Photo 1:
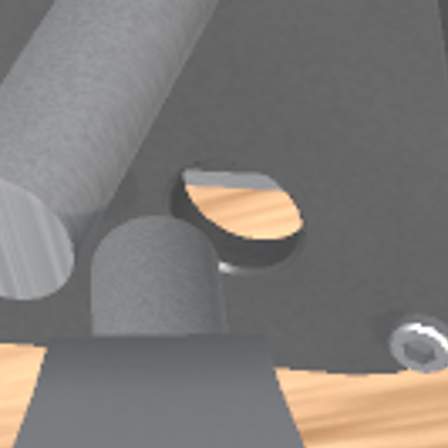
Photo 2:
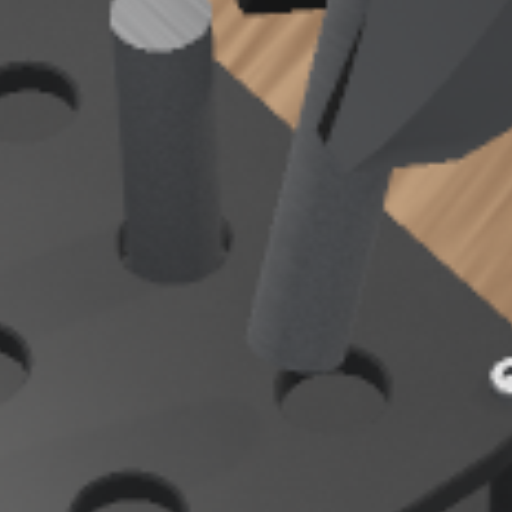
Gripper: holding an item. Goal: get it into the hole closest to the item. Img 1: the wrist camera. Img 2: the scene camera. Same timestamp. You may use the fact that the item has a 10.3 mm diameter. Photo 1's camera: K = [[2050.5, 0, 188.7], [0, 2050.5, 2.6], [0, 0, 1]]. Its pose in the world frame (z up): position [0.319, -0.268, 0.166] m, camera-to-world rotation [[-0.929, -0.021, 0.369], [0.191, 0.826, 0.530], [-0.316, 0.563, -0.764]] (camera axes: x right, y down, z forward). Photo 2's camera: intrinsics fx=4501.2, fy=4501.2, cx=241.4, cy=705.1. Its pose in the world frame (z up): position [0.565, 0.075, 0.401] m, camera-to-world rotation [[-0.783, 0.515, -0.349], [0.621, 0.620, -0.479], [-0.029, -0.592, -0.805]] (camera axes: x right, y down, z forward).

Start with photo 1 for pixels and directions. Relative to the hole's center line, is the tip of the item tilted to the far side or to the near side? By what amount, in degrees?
far side, 18°

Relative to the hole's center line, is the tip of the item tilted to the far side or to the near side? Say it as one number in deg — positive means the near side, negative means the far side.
-18

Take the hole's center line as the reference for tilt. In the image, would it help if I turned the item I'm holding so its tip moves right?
Yes

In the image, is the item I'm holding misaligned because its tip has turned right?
No
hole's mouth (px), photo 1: (233, 219)
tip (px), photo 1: (155, 270)
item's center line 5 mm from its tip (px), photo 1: (157, 305)
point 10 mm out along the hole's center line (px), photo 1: (195, 300)
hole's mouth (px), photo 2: (333, 389)
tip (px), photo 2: (295, 346)
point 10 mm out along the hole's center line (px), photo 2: (331, 325)
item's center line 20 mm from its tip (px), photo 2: (338, 174)
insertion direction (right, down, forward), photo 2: [0.03, 0.59, 0.81]
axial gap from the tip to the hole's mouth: 8.3 mm
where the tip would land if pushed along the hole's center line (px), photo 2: (297, 399)
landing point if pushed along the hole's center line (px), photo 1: (188, 204)
